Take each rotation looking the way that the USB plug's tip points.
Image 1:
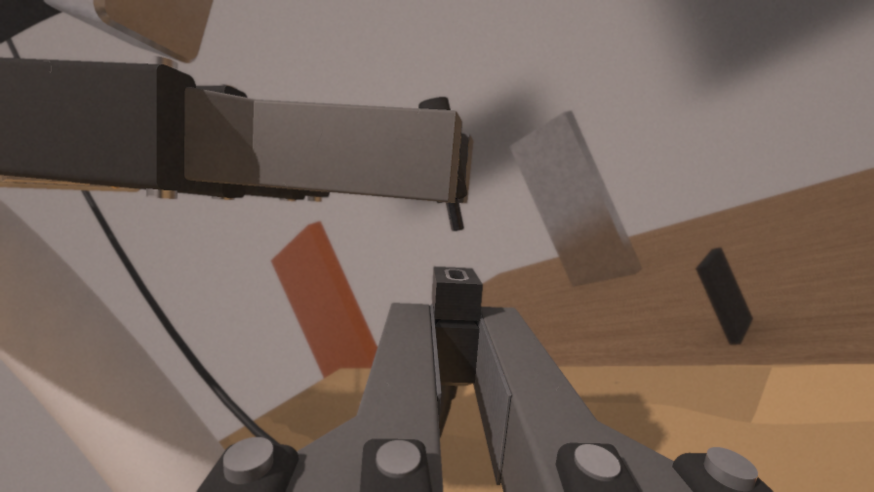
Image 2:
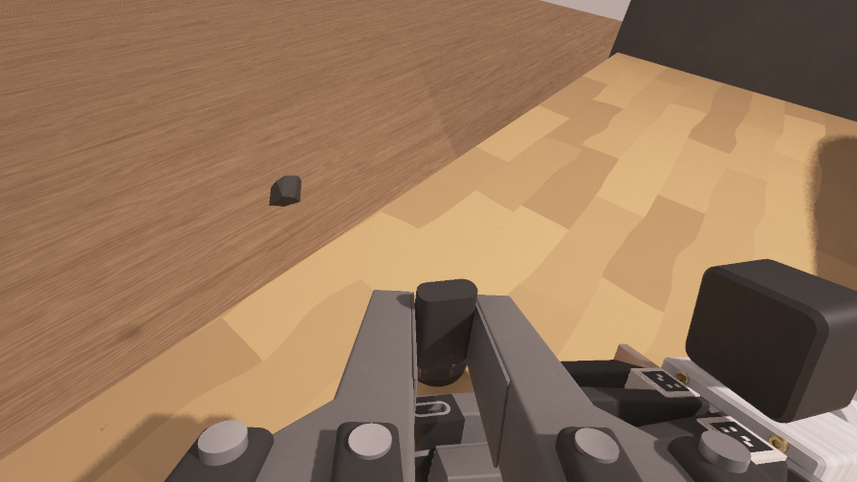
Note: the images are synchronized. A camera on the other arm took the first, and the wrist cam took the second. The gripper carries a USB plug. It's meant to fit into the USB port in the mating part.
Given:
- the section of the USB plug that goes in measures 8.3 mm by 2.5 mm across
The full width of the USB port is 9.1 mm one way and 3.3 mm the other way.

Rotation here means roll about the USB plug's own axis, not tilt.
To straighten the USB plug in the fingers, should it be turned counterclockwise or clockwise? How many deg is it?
clockwise, 13.5 degrees
